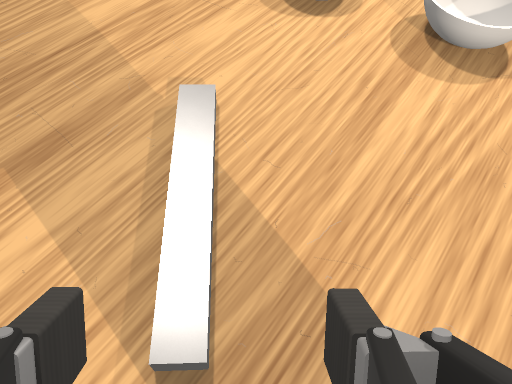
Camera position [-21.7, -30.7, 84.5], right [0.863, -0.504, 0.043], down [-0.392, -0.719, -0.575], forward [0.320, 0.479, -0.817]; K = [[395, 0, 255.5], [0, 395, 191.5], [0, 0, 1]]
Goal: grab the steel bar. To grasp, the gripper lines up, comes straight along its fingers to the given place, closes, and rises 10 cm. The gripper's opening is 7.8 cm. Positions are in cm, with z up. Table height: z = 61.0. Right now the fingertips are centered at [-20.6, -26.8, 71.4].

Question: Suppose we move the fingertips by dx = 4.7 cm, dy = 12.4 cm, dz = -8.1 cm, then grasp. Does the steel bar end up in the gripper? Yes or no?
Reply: Yes

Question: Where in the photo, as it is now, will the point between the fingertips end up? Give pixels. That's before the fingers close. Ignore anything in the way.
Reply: [194, 167]
